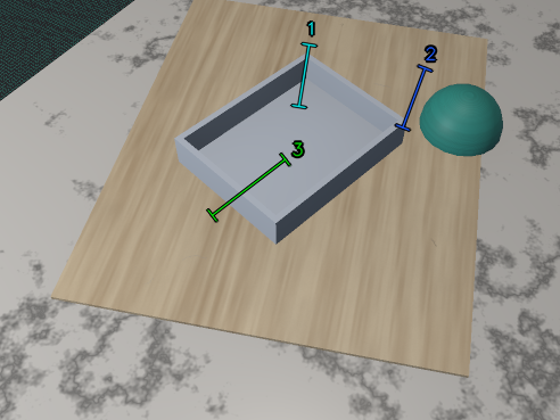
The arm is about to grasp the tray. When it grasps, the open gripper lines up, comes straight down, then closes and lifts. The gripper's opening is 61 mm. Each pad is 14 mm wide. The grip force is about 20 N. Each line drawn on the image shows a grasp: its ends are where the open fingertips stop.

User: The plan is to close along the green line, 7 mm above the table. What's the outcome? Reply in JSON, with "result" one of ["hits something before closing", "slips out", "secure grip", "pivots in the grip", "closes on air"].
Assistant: {"result": "secure grip"}
